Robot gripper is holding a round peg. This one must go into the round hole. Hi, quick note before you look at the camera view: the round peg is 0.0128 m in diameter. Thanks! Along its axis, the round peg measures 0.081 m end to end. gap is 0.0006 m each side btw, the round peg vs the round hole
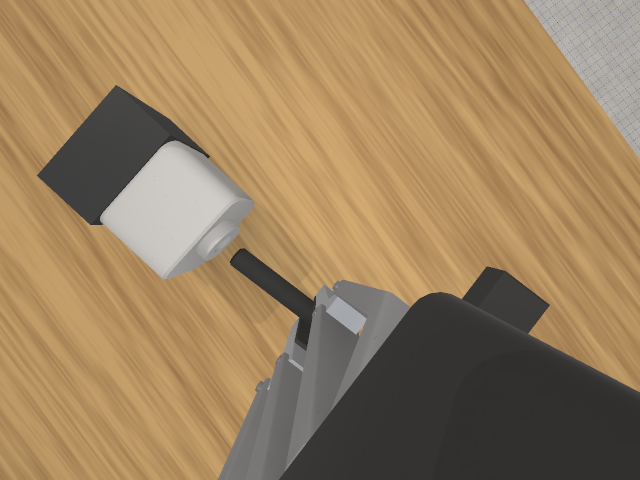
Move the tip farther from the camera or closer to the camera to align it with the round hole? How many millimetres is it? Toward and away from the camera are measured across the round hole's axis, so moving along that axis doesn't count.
Unclear from this view: probably between 11.0 mm closer and 2.0 mm farther. I'd look again from closer, or from another side.
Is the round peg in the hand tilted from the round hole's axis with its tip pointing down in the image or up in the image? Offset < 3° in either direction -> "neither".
Down
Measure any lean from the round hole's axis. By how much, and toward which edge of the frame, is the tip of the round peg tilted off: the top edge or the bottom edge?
5° toward the bottom edge
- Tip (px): (235, 255)
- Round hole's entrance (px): (223, 243)
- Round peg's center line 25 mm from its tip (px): (268, 280)
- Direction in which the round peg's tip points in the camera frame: [-0.79, -0.61, 0.00]
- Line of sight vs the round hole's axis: 78°
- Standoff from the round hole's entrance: 9.8 mm
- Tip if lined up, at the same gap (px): (235, 254)
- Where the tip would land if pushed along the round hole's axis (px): (224, 244)
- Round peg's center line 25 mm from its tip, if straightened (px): (266, 283)
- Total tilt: 5°
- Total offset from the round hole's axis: 1.7 mm
